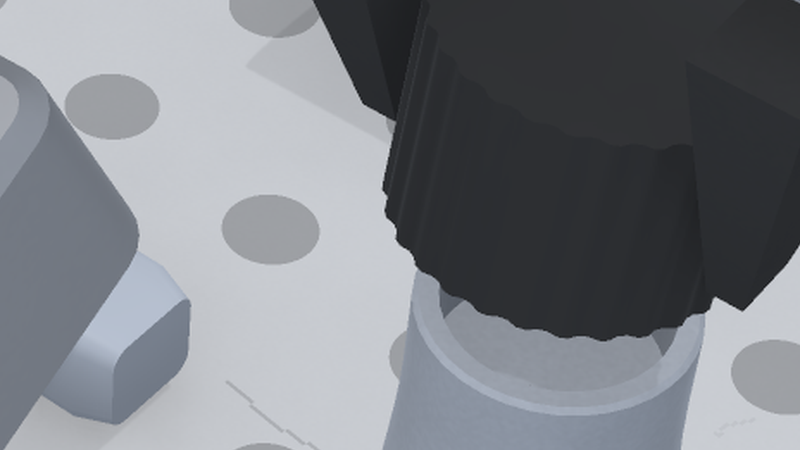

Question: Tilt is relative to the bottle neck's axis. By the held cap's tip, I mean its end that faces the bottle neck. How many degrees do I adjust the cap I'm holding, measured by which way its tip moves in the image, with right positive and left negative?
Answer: 4°
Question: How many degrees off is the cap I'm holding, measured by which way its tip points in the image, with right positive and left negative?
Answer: -4°
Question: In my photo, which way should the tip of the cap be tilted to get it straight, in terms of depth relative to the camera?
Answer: Away from the camera
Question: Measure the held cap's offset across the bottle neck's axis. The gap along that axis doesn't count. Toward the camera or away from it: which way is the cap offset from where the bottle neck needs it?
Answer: Away
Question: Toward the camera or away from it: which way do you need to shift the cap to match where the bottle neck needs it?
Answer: Toward
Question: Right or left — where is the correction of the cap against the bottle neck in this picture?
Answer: Right
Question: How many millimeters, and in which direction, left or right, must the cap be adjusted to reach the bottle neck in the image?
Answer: 1.2 mm, right
